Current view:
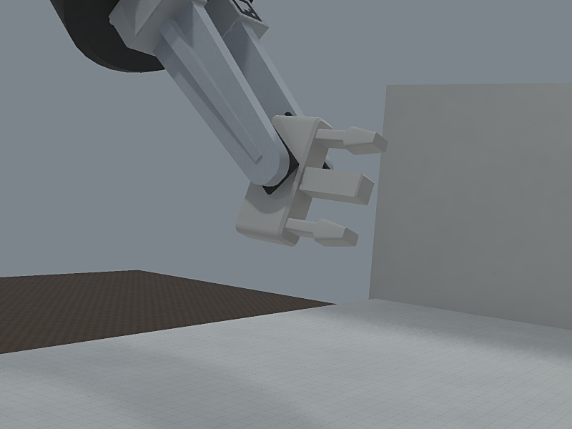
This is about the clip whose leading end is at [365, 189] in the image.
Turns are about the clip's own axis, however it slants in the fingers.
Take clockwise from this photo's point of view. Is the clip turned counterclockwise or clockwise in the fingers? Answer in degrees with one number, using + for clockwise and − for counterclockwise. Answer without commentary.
15
